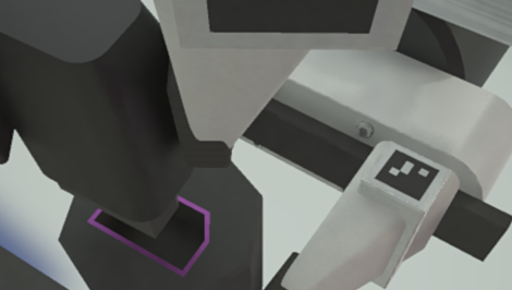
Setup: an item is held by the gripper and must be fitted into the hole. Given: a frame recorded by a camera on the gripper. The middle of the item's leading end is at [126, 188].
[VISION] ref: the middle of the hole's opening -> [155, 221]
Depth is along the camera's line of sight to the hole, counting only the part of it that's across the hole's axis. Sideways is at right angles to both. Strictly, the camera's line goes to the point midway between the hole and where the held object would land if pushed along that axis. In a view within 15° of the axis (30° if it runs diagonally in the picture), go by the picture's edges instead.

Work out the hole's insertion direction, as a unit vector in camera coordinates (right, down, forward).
[0.03, 0.44, 0.90]
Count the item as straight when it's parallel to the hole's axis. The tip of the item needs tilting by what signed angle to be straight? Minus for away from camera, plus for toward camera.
+2°
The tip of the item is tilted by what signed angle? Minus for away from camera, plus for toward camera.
-2°
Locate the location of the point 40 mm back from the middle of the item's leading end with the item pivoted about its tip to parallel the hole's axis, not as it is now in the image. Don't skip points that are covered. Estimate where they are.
[52, 7]
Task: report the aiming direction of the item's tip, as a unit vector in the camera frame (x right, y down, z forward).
[0.02, 0.42, 0.91]
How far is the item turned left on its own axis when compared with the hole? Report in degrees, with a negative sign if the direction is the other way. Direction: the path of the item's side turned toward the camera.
-2
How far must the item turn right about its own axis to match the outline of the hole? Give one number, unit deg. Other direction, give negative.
-2
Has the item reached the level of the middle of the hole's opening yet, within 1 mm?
No
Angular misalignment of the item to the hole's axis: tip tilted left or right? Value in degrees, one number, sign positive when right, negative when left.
0
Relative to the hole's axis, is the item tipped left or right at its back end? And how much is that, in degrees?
0 deg
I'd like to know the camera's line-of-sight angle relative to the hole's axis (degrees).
33 deg
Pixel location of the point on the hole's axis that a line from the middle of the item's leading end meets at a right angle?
[148, 199]
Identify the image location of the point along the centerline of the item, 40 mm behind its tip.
[56, 13]
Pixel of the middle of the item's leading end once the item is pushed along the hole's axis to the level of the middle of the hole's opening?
[135, 210]
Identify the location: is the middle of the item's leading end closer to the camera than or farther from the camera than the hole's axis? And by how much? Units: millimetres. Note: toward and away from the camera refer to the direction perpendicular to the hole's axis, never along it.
Farther, 4.0 mm
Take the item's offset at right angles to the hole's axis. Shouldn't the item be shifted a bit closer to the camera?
Yes
